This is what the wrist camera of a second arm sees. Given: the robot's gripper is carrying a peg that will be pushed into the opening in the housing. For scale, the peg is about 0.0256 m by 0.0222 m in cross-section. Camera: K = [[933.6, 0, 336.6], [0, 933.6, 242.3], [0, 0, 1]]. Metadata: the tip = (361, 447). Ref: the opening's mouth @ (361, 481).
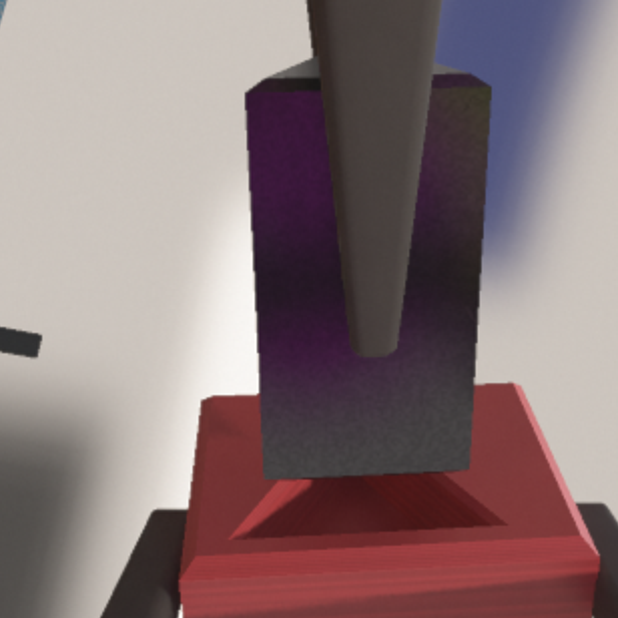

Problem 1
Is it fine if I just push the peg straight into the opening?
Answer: Yes. It's lined up and straight, so push it straight in.
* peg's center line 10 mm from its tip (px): (362, 381)
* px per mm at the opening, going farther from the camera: 4.7
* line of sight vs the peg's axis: 54 degrees
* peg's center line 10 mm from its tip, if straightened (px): (362, 381)
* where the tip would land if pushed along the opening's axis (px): (361, 481)
